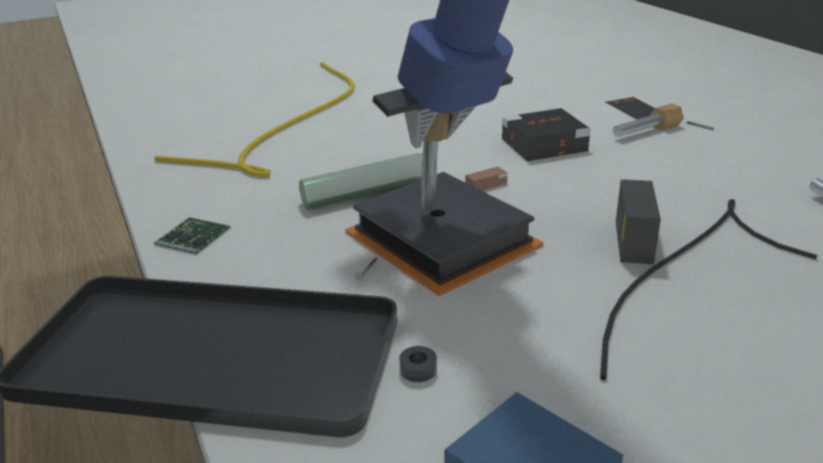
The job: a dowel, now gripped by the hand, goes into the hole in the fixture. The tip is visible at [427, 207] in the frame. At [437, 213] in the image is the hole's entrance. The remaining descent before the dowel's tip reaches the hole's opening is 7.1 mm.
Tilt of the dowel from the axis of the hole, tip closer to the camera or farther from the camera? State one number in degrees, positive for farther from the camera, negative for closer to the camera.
-3
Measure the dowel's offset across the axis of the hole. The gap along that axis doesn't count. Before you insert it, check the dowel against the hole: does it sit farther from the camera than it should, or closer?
Closer
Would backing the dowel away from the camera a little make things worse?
No
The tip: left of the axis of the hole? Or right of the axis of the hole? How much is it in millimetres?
7.9 mm left
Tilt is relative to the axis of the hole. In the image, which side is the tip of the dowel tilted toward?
Left
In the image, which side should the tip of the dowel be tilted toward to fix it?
Right
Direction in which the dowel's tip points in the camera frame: [-0.04, 0.89, 0.45]
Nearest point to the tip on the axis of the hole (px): [437, 205]
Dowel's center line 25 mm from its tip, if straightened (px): [426, 179]
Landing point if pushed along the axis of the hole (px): [427, 215]
